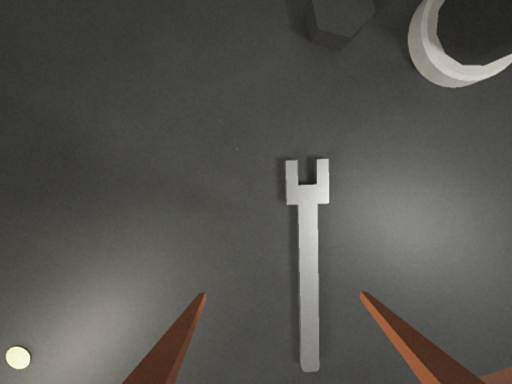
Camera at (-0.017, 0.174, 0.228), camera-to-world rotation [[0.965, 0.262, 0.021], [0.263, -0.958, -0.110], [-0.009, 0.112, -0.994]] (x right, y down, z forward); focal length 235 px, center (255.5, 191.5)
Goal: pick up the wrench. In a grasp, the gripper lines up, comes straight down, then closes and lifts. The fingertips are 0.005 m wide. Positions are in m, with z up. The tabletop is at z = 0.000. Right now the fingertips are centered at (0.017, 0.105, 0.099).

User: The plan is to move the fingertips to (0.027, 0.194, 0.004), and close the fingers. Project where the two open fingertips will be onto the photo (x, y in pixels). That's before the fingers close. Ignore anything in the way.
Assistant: (260, 157) and (356, 156)

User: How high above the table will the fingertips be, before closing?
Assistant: 0.004 m

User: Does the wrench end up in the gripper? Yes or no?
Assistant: No

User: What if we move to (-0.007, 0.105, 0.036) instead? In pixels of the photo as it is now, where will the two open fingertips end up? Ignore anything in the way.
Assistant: (194, 247) and (300, 246)

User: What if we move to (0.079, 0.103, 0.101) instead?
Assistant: (307, 328) and (463, 327)

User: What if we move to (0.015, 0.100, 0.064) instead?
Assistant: (212, 275) and (335, 274)

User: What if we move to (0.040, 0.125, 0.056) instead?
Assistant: (253, 248) and (372, 247)
